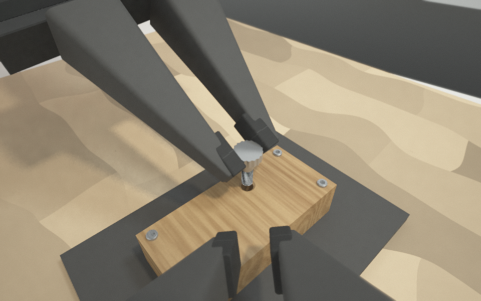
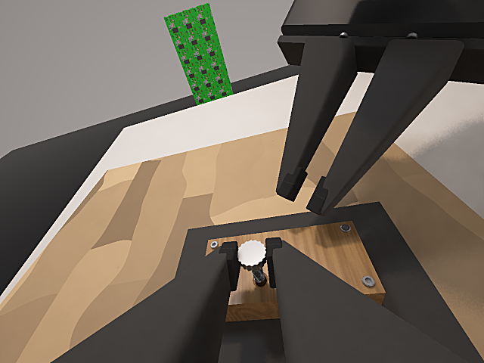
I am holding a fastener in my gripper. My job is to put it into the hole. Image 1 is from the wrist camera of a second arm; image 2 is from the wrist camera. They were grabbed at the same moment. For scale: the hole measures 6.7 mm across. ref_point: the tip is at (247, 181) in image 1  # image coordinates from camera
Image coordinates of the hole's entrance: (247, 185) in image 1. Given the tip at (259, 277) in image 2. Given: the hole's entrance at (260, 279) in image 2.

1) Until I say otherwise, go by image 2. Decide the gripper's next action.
It's lined up and straight, so slide it straight in.
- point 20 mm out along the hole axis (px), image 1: (247, 157)
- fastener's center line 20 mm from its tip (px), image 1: (247, 154)
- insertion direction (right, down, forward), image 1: [0.01, 0.75, 0.67]
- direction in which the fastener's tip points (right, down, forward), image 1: [0.00, 0.72, 0.70]
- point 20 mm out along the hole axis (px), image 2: (252, 260)
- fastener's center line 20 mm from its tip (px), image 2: (252, 255)
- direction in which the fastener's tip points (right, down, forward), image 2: [0.22, 0.78, 0.58]
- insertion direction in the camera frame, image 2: [0.24, 0.76, 0.61]
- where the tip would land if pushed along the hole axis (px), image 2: (260, 279)
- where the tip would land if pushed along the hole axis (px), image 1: (247, 185)
